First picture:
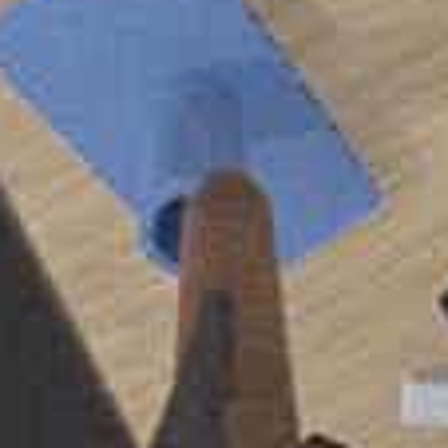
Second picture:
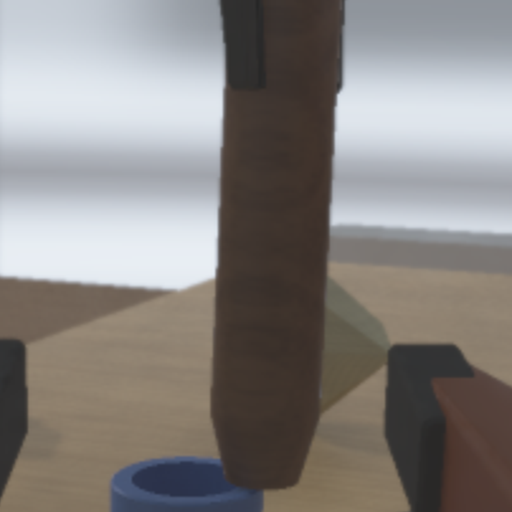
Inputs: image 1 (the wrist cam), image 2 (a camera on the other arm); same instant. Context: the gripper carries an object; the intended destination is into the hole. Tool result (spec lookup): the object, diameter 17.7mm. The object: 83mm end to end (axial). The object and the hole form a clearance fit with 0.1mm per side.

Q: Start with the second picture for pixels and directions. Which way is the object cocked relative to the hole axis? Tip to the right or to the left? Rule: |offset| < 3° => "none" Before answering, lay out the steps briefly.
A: Tip at (262, 478)
50 mm back along its center line: (276, 167)
If it were straight, that would be at (271, 167)
The difference has a component of 5.8 px to the right
At about 6.4 px/mm, that's 5.8 / 6.4 = 0.9 mm
Its tail end leans asin(0.9 / 50) = 1° that way, so its tip points to the left
=> none
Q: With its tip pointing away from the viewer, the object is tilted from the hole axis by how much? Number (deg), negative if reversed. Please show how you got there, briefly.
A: If it were straight, the object would be seen about 72° from end-on
It's seen about 73° from end-on
Its tail end leans 73 - 72 = 1° away from the viewer, so its tip points toward the viewer
=> -1
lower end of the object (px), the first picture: (227, 192)
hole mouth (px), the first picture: (194, 232)
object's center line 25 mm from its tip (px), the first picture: (229, 248)
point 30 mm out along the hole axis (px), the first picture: (191, 307)
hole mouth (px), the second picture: (187, 478)
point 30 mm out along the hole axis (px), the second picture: (191, 294)
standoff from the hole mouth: 0.3 mm
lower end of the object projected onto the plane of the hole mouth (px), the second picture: (262, 480)
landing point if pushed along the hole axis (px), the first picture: (227, 192)
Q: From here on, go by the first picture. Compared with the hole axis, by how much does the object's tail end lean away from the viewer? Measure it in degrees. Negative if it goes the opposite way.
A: -1
